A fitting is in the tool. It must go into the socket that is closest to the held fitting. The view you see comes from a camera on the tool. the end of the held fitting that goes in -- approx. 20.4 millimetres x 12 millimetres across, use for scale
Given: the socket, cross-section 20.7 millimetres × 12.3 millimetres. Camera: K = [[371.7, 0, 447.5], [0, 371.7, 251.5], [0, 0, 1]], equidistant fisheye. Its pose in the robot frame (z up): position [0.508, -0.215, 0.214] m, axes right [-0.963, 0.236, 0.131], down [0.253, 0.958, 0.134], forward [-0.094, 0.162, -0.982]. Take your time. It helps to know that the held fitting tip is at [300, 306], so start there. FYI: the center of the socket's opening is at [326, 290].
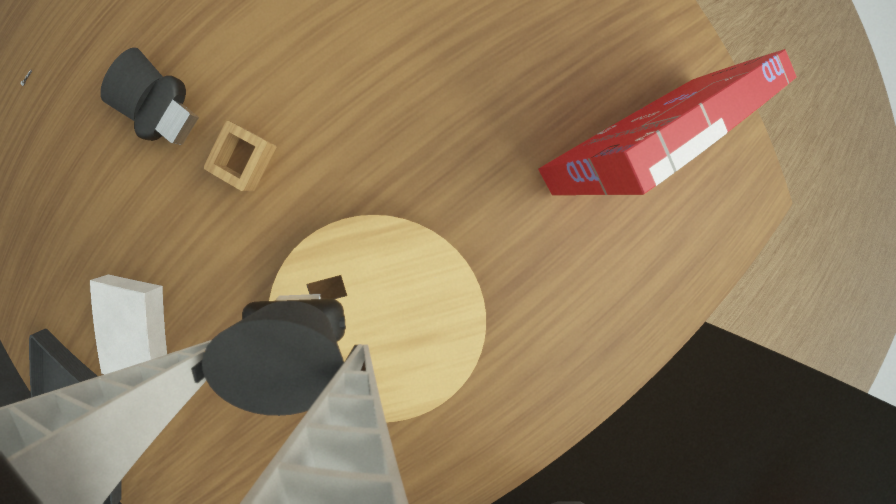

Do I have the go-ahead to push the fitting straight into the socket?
No. Swing the fitting's rear end 8 deg to the left and 3 deg toward the bottom of the picture, pivoting on its leading end. Twist it 13 deg anticlockwise, as seen from its rear end. Shift the fitting 8.0 mm to the right and 1.7 mm toward the top of the picture. Then push it straight in.

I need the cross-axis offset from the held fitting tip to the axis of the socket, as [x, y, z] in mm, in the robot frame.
[-8.1, 0.2, 0.0]

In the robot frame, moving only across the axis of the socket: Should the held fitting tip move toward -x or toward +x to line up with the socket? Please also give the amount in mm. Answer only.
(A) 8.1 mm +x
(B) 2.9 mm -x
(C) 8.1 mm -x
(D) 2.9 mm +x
C

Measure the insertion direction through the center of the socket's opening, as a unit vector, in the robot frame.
[0.00, 0.00, -1.00]

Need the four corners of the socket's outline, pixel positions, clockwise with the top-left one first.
[306, 283], [341, 274], [347, 296], [312, 305]

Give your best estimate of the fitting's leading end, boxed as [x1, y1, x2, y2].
[280, 294, 321, 318]

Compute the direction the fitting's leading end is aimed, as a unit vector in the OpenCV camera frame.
[-0.27, -0.08, 0.96]

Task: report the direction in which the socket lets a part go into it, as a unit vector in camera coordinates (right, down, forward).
[-0.13, -0.13, 0.98]

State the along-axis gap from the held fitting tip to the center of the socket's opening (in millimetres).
26.7

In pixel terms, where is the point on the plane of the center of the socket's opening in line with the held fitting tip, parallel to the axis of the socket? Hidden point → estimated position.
[312, 293]

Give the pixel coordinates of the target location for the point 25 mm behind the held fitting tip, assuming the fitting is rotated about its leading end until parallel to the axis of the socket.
[286, 323]

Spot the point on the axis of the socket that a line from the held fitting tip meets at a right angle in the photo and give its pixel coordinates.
[316, 303]
